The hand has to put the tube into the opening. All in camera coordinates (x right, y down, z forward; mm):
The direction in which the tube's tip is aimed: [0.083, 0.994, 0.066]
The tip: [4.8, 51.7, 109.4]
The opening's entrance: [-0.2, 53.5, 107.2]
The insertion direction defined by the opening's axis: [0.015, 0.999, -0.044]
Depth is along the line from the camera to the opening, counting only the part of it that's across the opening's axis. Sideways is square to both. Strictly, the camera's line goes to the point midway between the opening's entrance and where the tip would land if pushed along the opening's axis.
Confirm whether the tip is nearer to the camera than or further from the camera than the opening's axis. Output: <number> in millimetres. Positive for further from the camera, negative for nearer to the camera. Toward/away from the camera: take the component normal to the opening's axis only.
2
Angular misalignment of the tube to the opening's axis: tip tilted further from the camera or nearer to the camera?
further
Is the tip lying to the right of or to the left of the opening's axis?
right
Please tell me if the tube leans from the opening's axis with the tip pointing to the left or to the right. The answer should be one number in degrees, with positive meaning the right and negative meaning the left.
4
